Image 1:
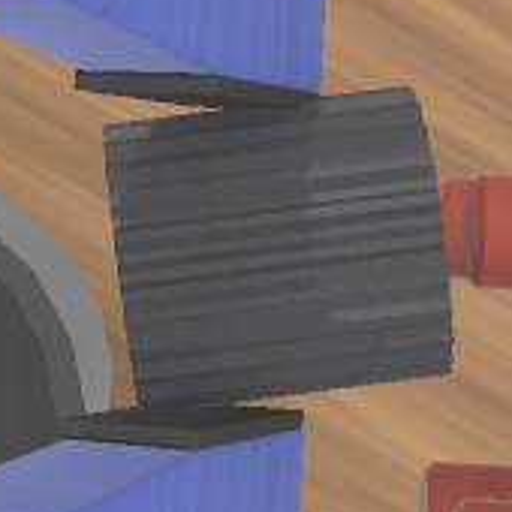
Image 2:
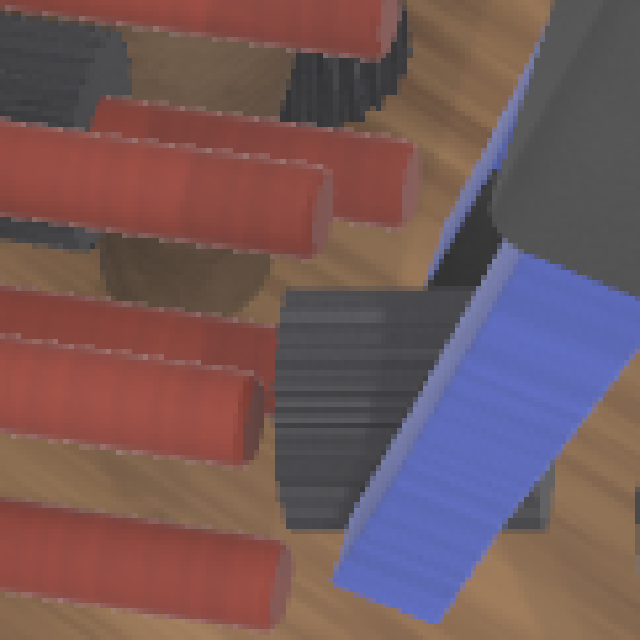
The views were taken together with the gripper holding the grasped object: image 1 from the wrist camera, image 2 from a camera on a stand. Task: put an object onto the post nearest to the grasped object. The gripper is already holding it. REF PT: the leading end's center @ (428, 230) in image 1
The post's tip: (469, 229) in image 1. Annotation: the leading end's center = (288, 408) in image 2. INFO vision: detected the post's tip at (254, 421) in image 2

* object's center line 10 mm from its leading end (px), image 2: (401, 408)

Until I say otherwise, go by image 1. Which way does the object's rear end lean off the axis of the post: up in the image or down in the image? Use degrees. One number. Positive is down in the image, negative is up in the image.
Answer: 10.3

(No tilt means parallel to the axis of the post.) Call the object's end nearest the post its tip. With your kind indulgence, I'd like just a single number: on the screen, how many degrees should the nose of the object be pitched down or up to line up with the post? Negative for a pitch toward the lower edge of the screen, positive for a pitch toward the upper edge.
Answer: -10.3°

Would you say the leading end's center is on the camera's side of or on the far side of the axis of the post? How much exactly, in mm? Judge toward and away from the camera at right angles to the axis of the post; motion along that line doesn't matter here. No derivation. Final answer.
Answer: 2 mm to the camera's side
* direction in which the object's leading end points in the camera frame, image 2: [-1.00, 0.00, 0.03]
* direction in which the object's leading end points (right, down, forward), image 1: [0.99, -0.13, 0.03]
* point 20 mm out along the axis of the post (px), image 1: (203, 216)
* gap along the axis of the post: 3 mm
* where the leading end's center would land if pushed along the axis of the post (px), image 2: (252, 403)

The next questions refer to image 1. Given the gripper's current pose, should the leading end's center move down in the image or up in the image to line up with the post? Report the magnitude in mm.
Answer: 0 mm
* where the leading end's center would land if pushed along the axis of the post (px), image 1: (473, 232)
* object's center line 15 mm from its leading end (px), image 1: (227, 256)
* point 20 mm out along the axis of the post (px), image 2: (472, 453)
